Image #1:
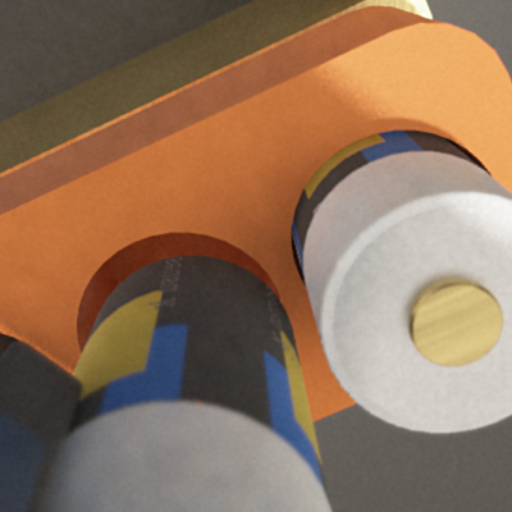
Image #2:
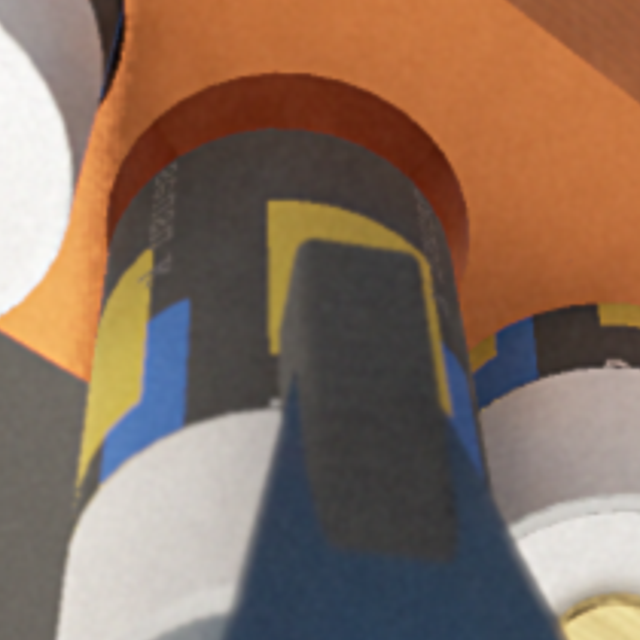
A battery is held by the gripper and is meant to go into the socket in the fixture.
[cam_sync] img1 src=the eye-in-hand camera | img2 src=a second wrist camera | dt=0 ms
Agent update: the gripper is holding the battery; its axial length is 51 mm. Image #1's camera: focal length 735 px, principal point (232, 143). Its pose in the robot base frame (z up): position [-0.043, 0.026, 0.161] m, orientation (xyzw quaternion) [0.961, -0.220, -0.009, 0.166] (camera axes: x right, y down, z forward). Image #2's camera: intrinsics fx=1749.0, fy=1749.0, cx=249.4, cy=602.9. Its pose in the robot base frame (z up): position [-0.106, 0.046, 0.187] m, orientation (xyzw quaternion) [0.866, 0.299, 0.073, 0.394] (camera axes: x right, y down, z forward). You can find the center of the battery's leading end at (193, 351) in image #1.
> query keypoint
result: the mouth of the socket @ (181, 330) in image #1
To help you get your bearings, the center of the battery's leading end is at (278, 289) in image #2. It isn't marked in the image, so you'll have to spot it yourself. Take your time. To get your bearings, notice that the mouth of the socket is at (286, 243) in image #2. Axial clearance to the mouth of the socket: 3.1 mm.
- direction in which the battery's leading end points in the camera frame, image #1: [-0.01, -0.18, 0.98]
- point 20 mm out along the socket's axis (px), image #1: (172, 425)
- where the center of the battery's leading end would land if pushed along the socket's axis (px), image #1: (194, 339)
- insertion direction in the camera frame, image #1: [-0.02, -0.25, 0.97]
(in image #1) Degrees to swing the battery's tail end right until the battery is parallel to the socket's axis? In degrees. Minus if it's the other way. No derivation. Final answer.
+1
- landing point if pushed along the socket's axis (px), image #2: (280, 266)
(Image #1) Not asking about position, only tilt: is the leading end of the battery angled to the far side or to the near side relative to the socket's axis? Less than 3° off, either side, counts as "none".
far side
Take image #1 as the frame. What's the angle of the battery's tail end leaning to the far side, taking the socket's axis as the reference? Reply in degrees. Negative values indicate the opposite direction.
-4
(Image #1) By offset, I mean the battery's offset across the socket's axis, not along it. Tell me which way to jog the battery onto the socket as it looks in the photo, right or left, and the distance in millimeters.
Left, 2 millimeters
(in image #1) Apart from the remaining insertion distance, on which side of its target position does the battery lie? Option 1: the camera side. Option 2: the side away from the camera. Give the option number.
2
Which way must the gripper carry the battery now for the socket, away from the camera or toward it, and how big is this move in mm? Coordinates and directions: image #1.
Toward the camera, 1 mm.
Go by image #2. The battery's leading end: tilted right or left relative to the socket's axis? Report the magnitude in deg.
left, 3°
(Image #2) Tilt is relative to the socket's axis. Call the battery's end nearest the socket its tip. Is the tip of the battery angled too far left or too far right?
Too far left
